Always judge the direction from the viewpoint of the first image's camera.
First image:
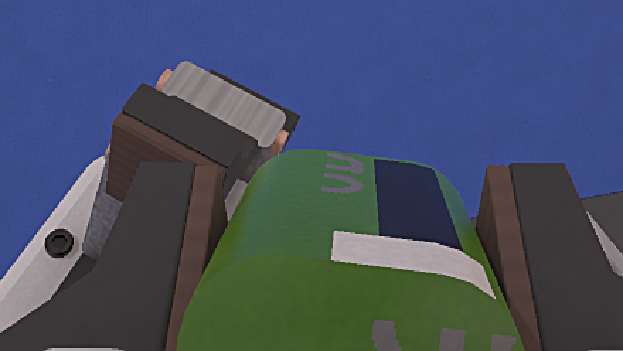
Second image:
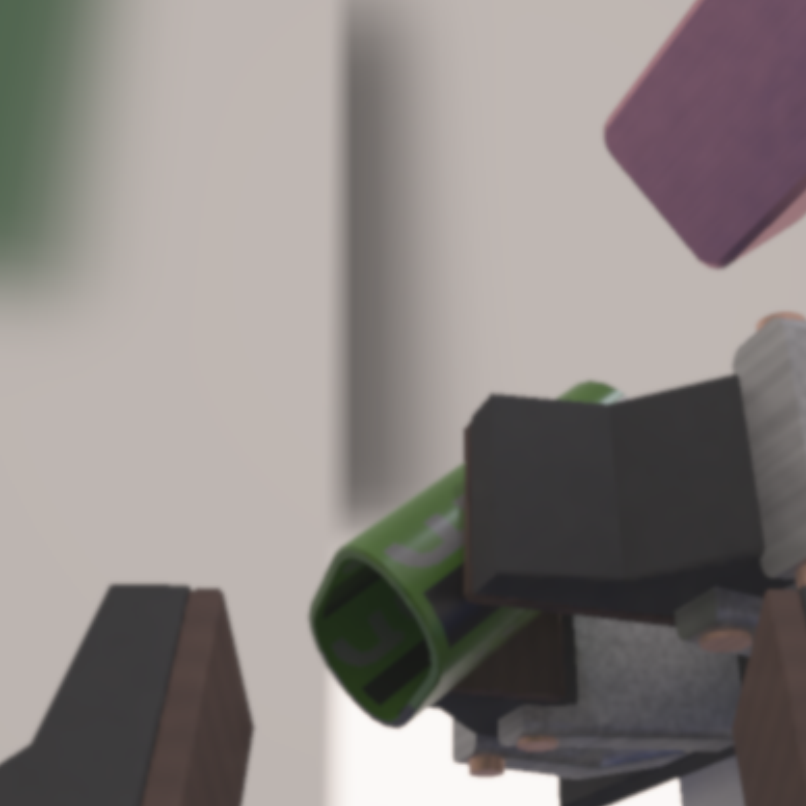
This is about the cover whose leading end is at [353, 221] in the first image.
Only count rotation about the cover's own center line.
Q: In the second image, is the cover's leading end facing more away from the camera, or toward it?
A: toward

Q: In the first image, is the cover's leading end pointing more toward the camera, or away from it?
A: away

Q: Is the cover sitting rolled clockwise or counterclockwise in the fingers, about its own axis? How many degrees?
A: 6.6° clockwise
